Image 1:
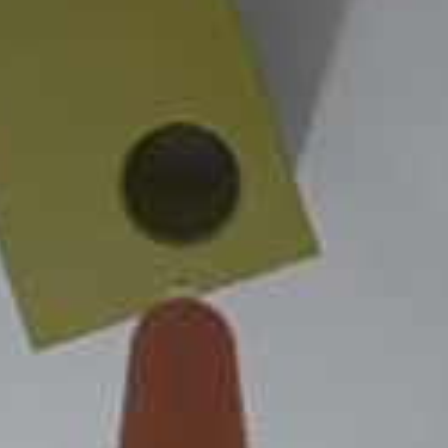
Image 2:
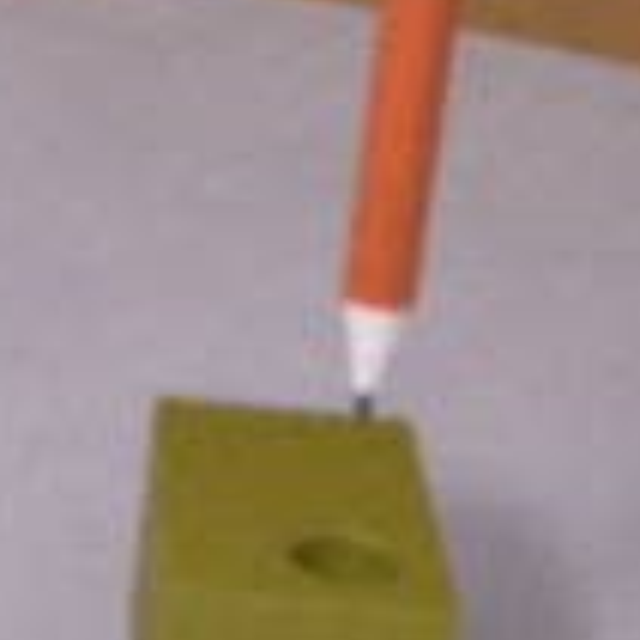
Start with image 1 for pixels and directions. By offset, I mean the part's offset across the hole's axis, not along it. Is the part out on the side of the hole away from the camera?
Yes
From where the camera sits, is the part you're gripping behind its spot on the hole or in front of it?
Behind
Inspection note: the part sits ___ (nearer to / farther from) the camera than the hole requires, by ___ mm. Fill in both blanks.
Farther from, 5.5 mm
